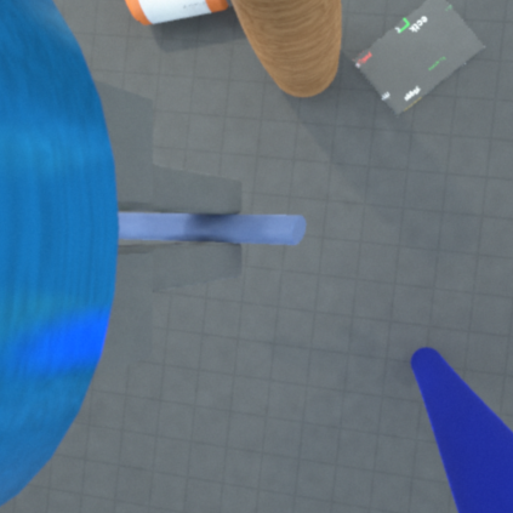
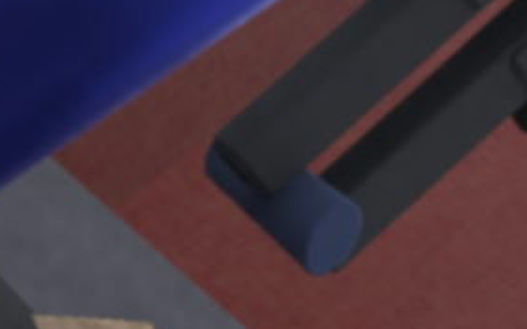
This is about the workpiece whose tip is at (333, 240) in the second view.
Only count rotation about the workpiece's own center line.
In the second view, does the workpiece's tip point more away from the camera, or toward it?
Toward
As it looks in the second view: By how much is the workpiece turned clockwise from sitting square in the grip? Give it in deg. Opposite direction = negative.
-19
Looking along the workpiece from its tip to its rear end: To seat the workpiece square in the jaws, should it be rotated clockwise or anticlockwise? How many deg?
19° clockwise
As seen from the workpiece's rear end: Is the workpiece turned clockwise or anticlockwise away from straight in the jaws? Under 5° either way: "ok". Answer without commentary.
Clockwise
